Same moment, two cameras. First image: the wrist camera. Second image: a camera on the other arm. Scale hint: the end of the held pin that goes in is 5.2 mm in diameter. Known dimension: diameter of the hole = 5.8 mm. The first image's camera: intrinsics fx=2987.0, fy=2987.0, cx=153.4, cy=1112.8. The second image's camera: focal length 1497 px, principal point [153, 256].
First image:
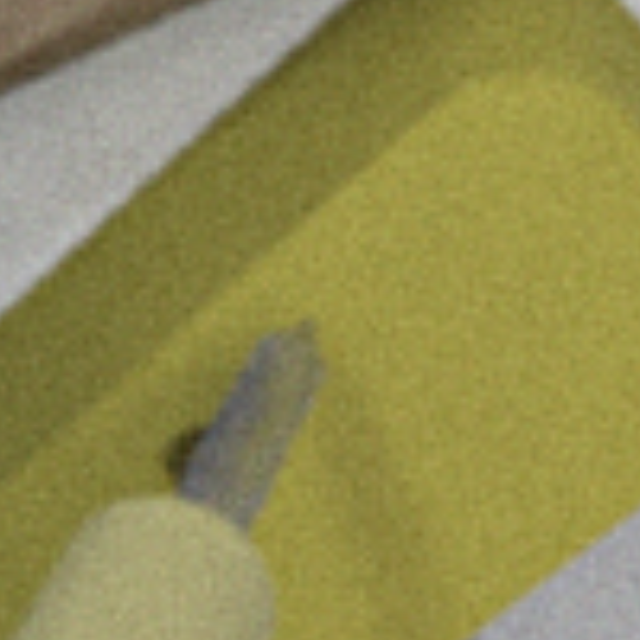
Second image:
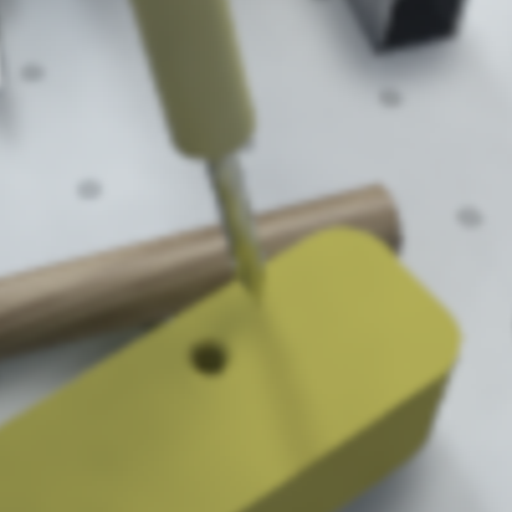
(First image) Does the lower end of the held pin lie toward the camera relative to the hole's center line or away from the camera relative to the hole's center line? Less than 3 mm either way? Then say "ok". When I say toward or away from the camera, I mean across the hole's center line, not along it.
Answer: Toward
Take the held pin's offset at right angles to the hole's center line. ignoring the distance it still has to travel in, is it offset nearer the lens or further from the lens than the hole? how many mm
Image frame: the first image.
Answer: nearer the lens, 11.1 mm
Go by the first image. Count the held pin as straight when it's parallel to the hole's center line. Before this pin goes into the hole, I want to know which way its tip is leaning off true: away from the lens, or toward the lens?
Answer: Away from the lens
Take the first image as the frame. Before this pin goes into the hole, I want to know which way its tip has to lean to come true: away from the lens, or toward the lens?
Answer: Toward the lens
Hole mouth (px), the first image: [207, 471]
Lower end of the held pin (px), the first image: [309, 323]
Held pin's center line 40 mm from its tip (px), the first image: [168, 596]
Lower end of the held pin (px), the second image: [259, 302]
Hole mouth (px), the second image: [209, 358]
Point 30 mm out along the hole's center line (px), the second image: [221, 247]
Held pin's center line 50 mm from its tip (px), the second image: [199, 79]
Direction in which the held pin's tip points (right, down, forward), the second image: [0.22, 0.65, 0.73]
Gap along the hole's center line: 0.3 mm
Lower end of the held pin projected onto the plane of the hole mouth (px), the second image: [259, 303]
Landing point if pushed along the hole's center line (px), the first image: [309, 321]
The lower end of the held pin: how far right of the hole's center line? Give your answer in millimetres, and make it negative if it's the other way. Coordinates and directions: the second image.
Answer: 6.8
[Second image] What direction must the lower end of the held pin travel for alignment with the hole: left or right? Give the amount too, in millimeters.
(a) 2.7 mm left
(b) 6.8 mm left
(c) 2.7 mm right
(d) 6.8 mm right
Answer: b
